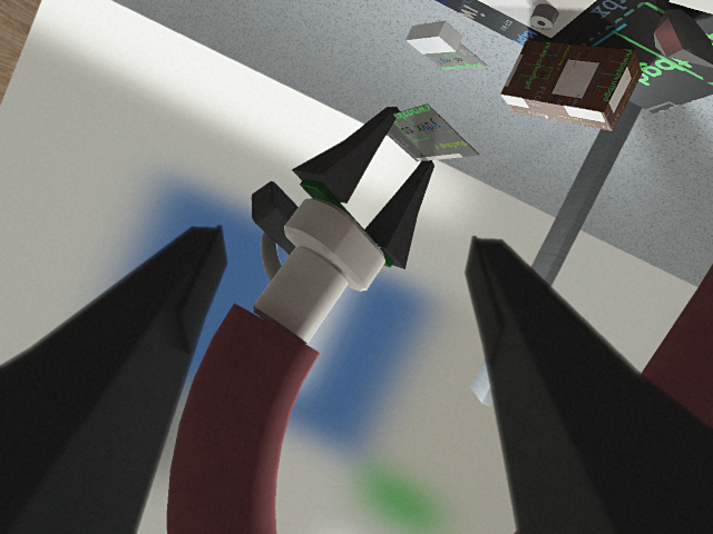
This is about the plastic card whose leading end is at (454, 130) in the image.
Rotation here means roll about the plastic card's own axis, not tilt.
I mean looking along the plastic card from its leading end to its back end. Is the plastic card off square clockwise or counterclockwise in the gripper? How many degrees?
5.6° counterclockwise
